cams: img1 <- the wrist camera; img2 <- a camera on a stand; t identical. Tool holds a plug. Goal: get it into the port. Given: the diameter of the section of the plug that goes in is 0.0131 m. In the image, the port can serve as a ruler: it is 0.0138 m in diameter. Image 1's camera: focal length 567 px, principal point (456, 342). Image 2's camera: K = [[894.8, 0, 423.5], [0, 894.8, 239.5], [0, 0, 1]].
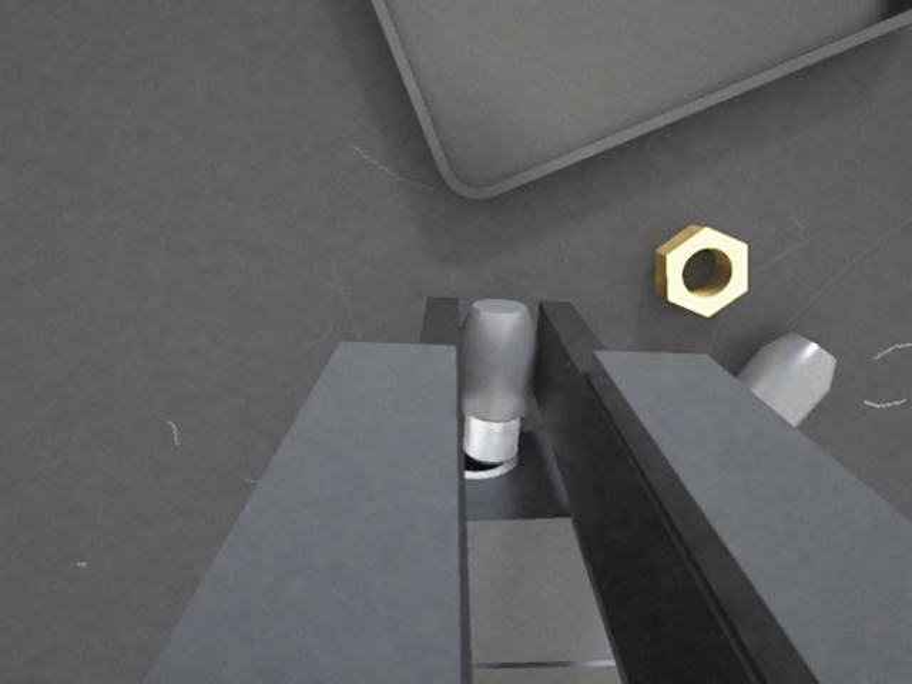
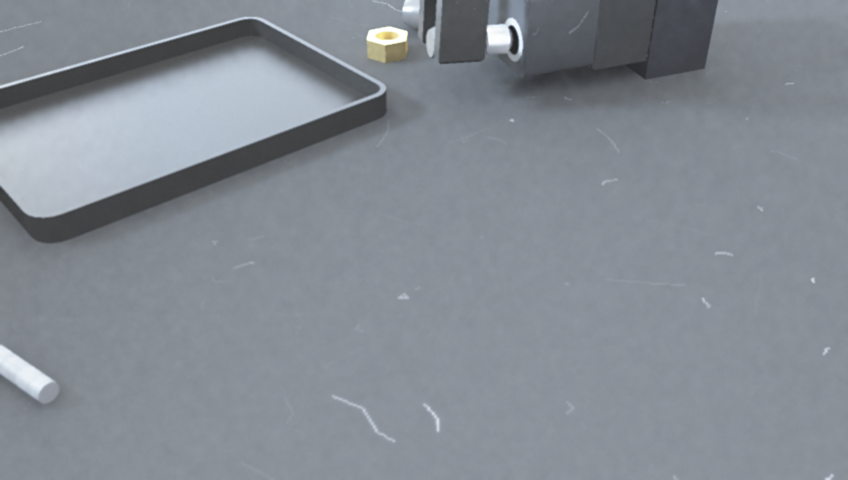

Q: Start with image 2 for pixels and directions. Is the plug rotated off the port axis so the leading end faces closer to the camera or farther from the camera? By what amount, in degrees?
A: Closer, 3.6 degrees
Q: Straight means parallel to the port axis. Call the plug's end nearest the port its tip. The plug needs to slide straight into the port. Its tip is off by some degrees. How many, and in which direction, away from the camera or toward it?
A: 3.6 degrees, toward the camera.
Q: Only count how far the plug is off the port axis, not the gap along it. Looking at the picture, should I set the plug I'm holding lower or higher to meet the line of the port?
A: lower
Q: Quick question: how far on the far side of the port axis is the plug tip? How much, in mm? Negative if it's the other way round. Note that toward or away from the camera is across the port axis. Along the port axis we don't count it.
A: 3
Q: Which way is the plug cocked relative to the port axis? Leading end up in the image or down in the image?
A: Down
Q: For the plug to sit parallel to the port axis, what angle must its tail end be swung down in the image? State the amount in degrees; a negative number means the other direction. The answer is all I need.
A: 5.3
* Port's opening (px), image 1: (477, 458)
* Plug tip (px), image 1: (489, 454)
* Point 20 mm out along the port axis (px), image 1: (474, 381)
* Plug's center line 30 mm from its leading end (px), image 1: (497, 339)
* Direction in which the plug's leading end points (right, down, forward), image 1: [-0.04, 0.94, 0.33]
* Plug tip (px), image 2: (508, 38)
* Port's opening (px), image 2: (512, 39)
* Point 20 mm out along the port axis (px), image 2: (473, 46)
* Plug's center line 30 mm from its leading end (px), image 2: (446, 42)
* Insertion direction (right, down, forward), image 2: [0.93, -0.21, 0.30]
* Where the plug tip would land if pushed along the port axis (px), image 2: (509, 38)
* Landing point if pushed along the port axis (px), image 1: (490, 457)
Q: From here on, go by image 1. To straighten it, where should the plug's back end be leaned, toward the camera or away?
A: It should be leaned away from the camera.
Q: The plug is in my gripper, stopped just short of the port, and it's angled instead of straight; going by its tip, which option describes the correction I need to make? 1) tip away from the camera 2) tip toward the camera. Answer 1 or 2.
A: 2
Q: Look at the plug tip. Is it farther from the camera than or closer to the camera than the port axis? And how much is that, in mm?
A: Farther, 1 mm
